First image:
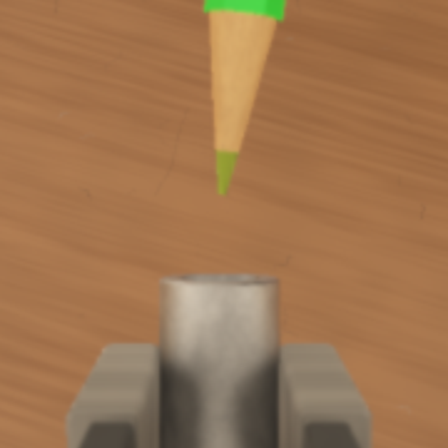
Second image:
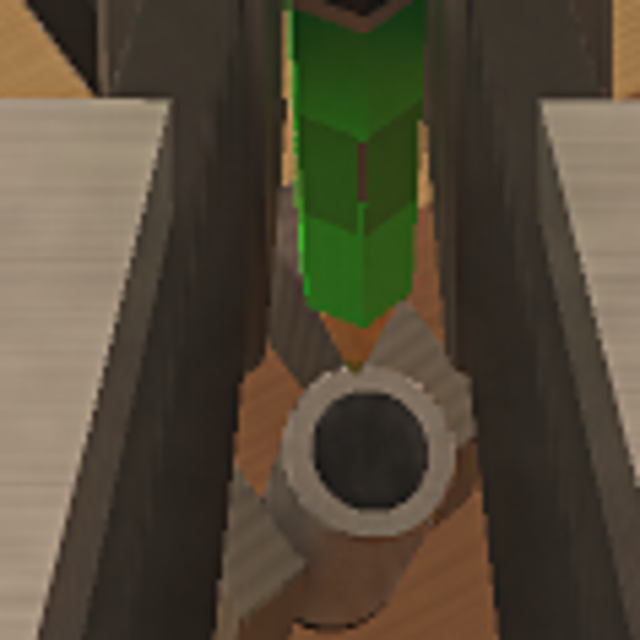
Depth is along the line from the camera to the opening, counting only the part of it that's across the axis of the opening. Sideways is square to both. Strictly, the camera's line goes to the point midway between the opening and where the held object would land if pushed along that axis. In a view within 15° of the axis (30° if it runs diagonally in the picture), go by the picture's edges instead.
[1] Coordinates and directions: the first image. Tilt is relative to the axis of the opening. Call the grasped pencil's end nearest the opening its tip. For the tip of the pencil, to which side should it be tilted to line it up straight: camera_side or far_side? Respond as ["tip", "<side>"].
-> ["tip", "camera_side"]
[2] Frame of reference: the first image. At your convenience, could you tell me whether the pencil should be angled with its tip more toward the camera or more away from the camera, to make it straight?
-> Toward
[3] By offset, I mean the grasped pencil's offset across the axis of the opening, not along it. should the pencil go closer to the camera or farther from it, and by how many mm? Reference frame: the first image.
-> farther from the camera, 4.5 mm
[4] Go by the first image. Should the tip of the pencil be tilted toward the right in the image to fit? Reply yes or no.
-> yes
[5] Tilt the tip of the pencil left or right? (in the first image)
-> Right
